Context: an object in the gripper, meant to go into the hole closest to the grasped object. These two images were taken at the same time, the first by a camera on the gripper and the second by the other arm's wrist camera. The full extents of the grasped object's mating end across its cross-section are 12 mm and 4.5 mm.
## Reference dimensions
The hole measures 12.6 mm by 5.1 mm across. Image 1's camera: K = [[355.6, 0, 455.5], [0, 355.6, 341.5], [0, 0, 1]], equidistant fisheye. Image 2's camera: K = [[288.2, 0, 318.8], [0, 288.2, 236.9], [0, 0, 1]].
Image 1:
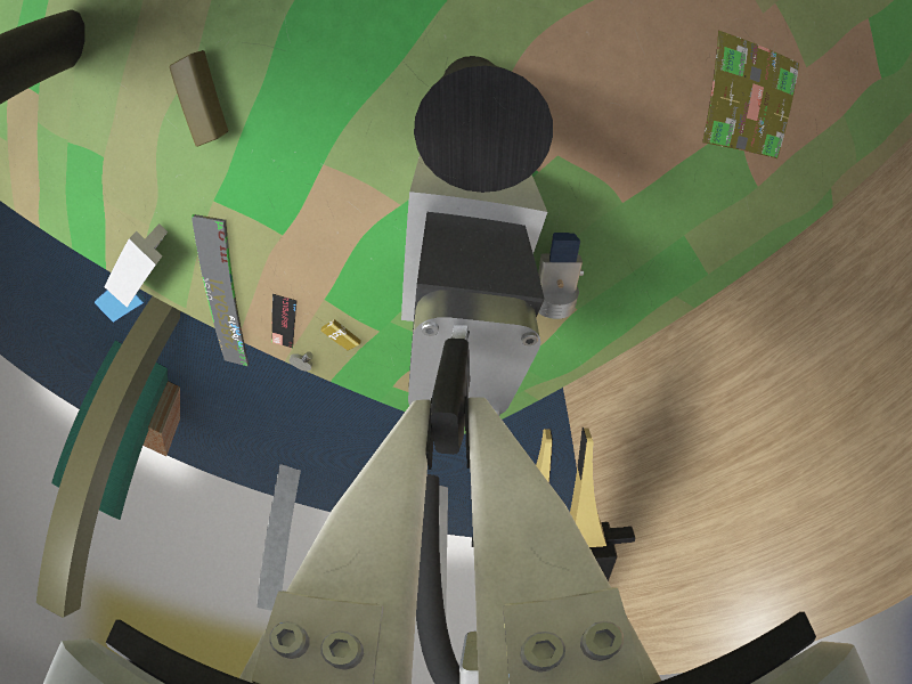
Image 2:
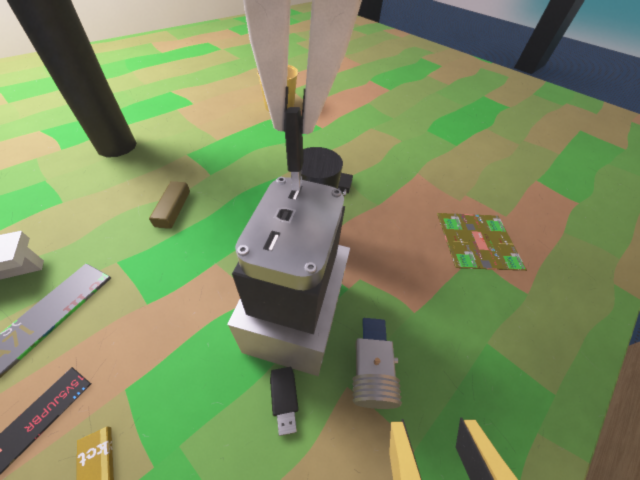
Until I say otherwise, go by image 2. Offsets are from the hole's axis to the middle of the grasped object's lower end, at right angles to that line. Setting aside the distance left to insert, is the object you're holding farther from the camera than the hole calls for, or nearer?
Farther
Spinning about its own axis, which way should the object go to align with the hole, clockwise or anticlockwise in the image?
It should go clockwise.
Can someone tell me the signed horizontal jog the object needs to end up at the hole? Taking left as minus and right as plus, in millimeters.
-1.1 mm
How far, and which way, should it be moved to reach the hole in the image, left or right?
1.1 mm left
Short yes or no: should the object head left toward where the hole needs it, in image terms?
Yes
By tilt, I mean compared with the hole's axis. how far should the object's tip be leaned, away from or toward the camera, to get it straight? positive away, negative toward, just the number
+17°
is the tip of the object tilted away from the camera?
no
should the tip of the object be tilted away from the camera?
yes
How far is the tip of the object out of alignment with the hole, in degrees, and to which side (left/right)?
3 degrees, right
